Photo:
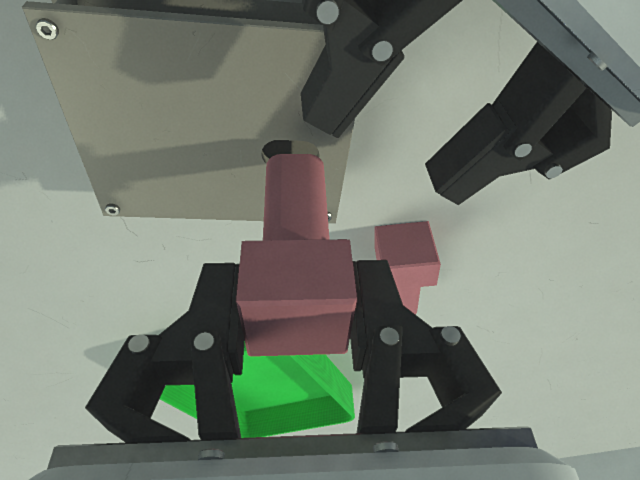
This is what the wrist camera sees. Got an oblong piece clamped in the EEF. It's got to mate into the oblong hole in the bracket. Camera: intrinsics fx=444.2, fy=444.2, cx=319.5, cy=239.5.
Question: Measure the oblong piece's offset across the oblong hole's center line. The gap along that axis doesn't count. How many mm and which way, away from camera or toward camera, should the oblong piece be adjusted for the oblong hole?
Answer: 4.2 mm away from the camera.

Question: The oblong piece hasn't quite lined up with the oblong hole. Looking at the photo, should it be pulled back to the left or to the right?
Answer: It should be pulled back to the left.

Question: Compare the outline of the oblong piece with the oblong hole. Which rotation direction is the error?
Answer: Counterclockwise

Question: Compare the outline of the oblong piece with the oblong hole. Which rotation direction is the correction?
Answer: Clockwise

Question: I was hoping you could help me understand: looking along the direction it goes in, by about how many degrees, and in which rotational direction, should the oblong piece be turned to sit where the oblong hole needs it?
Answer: 4° clockwise
